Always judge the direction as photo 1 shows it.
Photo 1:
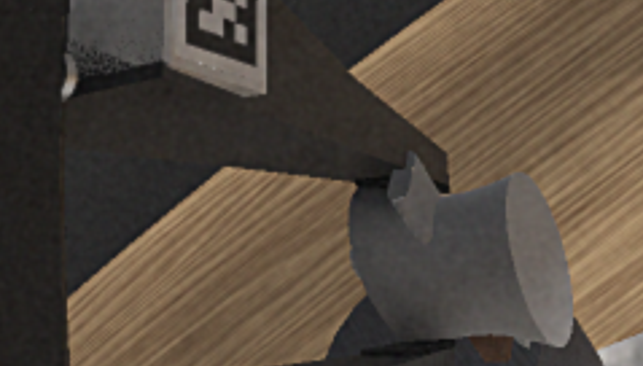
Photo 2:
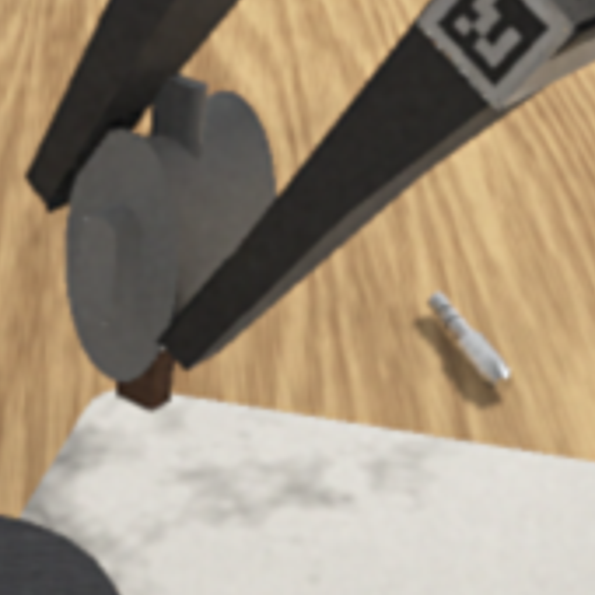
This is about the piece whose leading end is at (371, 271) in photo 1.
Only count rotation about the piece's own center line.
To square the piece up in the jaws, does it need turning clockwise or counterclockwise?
Counterclockwise
